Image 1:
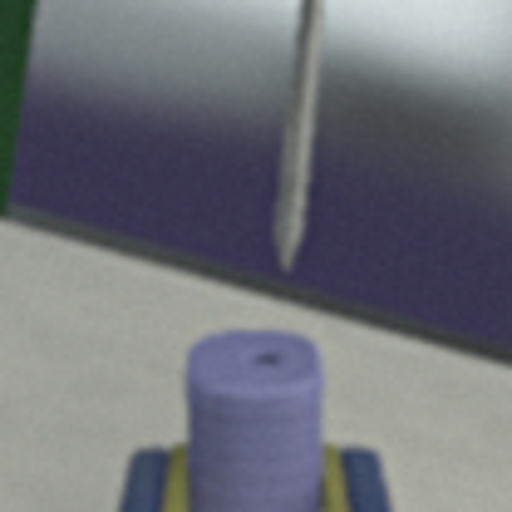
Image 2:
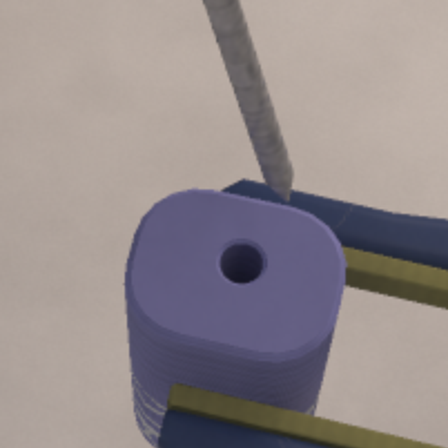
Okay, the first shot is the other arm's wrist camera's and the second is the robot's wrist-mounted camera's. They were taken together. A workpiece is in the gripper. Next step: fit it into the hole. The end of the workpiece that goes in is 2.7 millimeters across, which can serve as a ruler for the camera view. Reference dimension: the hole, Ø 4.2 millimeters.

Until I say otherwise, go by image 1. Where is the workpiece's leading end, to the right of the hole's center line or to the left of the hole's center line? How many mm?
Right, 2.4 mm
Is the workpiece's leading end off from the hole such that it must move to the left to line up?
Yes
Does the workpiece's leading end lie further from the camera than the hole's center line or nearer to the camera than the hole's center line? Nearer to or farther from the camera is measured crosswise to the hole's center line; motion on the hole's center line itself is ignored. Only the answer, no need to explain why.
Nearer
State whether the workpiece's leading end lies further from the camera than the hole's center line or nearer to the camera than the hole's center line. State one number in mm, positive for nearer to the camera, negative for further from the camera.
3.2
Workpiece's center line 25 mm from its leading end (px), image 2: [231, 31]
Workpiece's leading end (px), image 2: [286, 199]
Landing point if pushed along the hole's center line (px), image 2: [280, 247]
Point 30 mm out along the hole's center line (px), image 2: [253, 124]
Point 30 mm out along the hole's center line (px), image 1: [262, 83]
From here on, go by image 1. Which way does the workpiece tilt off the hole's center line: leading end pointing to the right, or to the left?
Left
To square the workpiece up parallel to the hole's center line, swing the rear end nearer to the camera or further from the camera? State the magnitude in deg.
Nearer, 15 degrees
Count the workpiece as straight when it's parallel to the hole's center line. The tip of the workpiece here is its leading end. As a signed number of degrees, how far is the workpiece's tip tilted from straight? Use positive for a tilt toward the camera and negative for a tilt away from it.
+15°
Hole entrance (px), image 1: [262, 357]
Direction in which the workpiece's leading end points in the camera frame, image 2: [0.27, 0.53, 0.81]
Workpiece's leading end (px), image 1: [284, 269]
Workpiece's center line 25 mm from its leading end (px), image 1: [310, 24]
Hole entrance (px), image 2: [241, 262]
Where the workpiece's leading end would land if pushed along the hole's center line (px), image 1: [283, 367]
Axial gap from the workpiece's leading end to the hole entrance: 11.3 mm
